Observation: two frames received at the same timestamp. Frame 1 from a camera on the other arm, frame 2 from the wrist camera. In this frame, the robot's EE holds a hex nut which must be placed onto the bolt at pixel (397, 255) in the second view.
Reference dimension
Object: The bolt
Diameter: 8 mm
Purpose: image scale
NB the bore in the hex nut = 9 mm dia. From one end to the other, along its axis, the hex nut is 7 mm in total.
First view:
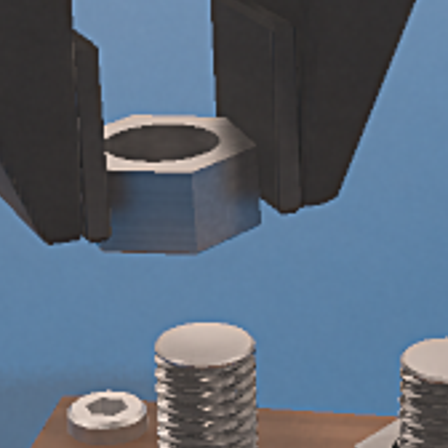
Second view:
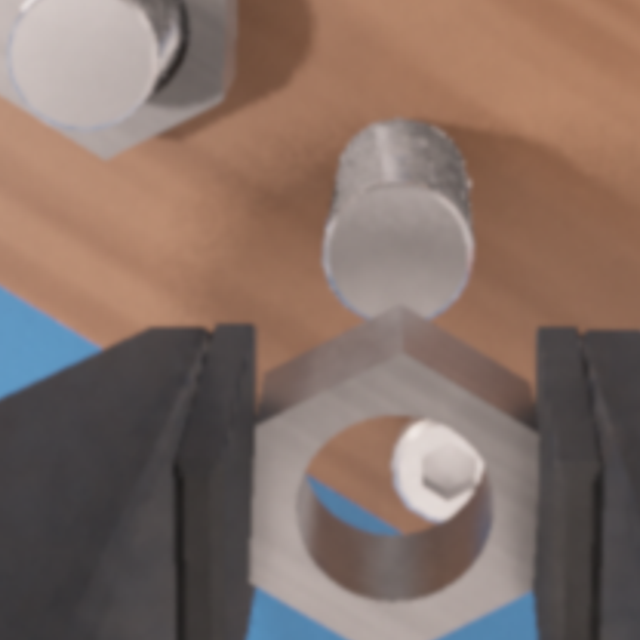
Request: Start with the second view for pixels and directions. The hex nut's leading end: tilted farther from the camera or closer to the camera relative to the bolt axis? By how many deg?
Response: closer, 1.1°
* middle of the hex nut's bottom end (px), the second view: (393, 447)
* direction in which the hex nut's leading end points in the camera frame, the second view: [-0.03, -0.15, 0.99]
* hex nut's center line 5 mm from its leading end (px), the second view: (394, 492)

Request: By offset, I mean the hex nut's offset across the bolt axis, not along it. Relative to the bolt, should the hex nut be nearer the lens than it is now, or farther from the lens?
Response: Nearer

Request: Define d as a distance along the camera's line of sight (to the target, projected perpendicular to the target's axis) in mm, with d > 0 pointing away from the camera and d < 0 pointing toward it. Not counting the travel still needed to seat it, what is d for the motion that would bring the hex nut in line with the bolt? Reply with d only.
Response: -7.5
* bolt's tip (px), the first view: (204, 342)
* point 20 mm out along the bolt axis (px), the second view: (388, 395)

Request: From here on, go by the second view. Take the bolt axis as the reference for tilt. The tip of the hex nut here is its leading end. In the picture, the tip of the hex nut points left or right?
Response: left

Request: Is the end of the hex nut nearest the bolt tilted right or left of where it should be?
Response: left
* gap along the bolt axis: 0.0071 m
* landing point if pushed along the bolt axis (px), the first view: (171, 305)
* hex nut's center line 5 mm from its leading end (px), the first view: (163, 164)
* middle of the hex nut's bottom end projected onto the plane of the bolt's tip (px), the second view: (396, 395)
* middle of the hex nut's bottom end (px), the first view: (168, 224)

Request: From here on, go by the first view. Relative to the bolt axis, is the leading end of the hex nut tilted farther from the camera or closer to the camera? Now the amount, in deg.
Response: closer, 0.6°
